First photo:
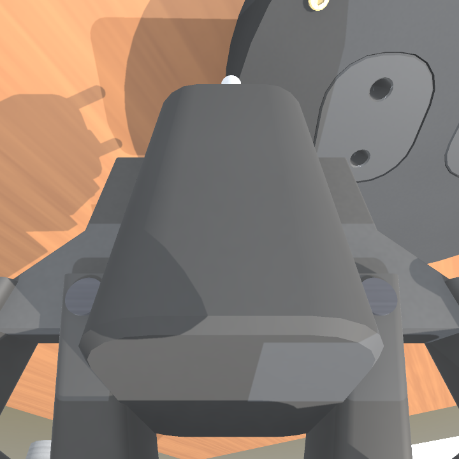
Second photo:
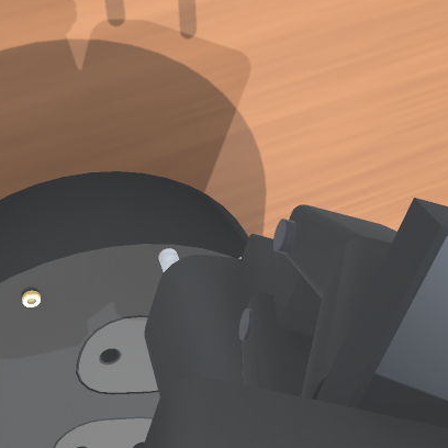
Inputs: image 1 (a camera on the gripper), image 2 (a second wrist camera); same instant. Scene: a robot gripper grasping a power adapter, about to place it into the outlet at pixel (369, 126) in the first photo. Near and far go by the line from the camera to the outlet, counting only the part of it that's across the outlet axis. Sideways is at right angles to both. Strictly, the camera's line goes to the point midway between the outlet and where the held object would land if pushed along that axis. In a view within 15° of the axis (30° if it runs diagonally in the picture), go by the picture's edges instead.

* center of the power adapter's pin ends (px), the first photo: [231, 125]
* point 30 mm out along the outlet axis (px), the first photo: [429, 195]
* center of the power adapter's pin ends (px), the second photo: [205, 259]
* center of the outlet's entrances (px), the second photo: [144, 356]
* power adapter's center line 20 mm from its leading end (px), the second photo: [232, 314]
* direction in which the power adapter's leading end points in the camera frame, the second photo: [-0.25, -0.43, 0.87]
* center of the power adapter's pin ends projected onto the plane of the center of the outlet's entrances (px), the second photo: [198, 245]
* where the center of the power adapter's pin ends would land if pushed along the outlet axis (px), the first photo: [230, 116]
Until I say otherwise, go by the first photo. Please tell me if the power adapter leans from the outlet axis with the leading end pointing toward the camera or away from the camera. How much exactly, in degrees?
toward, 1°
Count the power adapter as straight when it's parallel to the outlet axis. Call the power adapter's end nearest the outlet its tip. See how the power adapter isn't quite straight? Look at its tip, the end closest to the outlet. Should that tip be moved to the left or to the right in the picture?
Left
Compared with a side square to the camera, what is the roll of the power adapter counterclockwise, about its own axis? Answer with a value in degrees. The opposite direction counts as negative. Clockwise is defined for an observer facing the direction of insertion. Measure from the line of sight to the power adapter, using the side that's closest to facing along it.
0
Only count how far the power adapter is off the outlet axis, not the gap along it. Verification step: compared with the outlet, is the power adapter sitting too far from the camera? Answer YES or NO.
NO
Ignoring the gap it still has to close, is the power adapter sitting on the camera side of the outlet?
Yes
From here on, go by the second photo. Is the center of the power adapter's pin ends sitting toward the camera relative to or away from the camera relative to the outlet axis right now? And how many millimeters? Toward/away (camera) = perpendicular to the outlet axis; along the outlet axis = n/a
toward, 29 mm
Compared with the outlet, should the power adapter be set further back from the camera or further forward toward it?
Further back
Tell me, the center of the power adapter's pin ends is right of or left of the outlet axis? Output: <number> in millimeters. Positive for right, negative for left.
23
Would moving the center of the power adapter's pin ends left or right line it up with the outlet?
left
